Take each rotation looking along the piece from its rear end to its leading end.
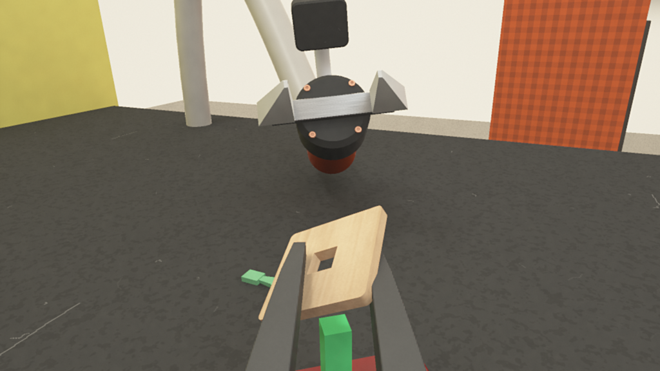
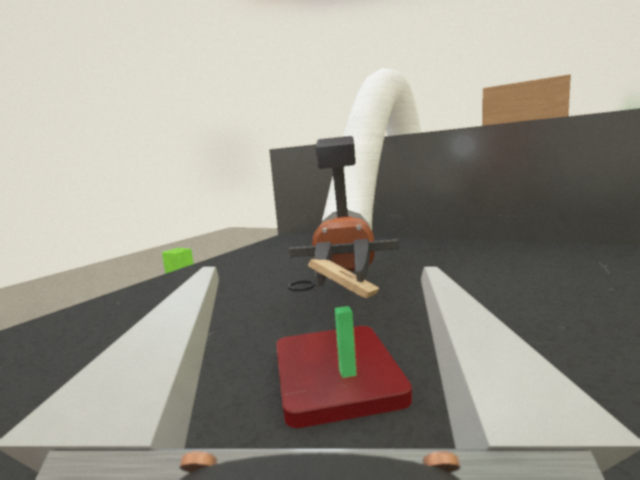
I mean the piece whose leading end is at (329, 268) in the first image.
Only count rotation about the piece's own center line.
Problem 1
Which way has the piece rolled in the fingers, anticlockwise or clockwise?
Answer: Clockwise
